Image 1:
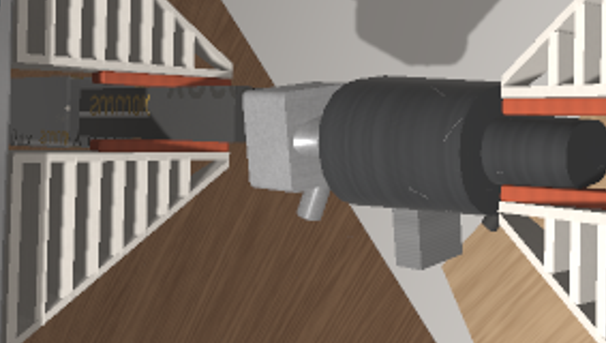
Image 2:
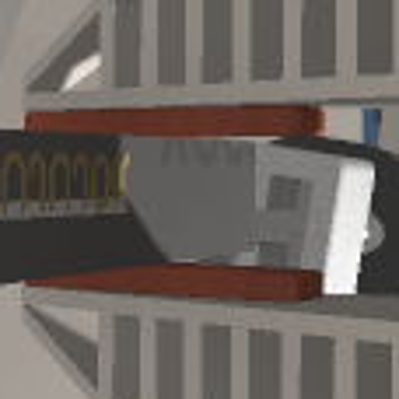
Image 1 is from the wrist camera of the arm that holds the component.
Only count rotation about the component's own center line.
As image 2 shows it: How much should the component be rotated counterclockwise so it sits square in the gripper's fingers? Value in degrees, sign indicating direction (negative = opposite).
9
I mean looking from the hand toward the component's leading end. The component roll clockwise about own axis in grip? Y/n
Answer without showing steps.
No
